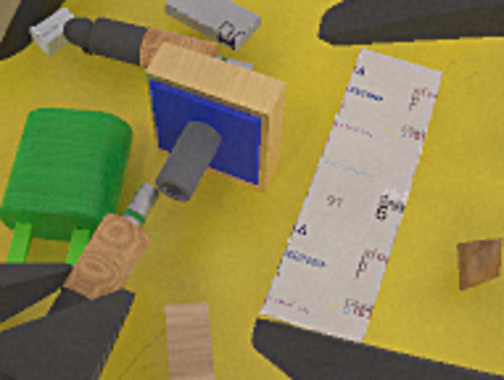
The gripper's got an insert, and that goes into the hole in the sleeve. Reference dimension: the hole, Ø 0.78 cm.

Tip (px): [150, 189]
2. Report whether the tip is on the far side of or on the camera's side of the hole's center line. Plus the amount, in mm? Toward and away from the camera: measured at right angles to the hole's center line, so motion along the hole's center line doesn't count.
3 mm to the far side
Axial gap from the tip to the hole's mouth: 3 mm
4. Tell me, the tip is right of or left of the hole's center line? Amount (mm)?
6 mm left
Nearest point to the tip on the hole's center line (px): [169, 195]
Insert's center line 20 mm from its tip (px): [122, 236]
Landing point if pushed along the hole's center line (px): [154, 184]
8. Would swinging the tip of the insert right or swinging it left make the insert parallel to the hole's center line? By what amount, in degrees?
1 deg left
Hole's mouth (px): [172, 189]
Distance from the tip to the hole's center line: 7 mm
